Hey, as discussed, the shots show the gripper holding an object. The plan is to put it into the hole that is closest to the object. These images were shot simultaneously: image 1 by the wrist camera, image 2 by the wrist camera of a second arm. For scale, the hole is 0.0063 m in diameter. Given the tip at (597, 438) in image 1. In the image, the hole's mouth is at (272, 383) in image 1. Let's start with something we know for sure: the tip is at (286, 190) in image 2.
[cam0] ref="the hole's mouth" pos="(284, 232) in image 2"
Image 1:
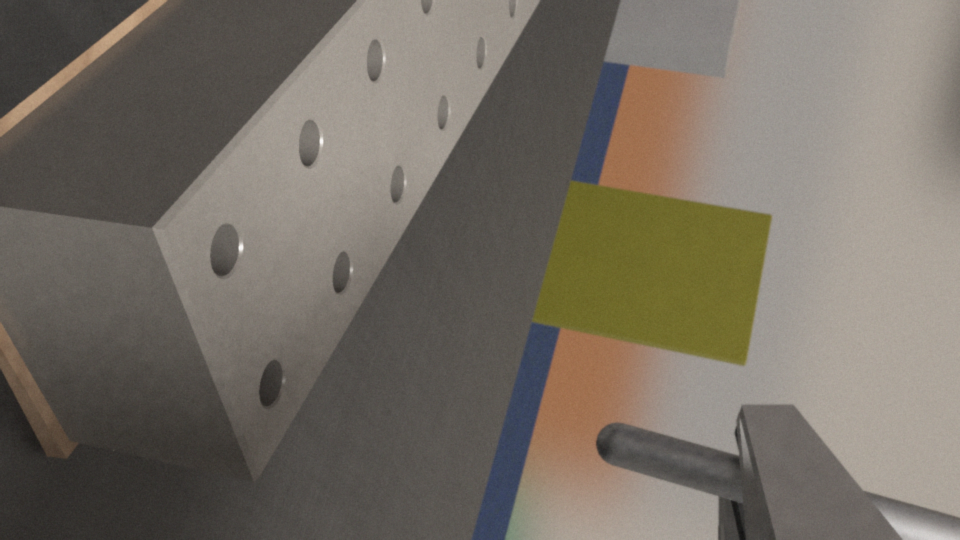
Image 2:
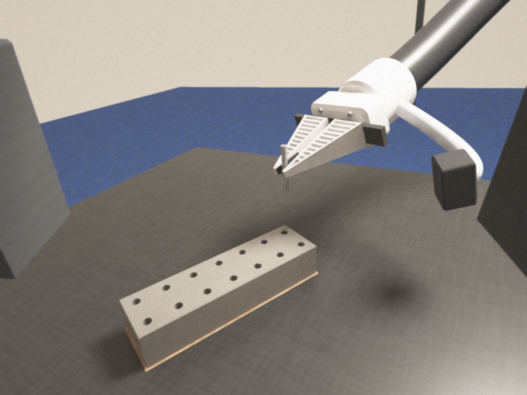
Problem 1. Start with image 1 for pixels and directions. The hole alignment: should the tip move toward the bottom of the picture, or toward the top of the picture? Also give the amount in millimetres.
Down, 1 mm
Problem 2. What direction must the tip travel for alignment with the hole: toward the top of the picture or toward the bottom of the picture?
Down
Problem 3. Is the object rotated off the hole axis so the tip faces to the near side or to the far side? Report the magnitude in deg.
Near side, 3 degrees
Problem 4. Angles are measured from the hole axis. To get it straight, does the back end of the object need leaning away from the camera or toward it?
Toward the camera
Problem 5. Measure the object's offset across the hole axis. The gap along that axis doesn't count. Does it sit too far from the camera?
No.
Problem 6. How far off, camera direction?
2 mm too close to the camera.
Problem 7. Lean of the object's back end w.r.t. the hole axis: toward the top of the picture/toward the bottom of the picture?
Down
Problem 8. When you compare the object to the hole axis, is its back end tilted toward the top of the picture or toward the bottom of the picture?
Down
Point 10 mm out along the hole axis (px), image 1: (341, 396)
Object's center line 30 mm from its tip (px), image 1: (863, 514)
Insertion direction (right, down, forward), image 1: [-0.95, -0.13, 0.29]
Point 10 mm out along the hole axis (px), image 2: (284, 223)
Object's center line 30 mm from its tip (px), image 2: (284, 156)
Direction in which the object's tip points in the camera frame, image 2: [0.08, 0.92, 0.40]
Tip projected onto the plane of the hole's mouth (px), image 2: (286, 233)
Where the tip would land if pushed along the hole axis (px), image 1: (265, 376)
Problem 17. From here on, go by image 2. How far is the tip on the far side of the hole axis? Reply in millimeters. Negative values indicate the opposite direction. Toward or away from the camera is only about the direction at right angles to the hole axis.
-1
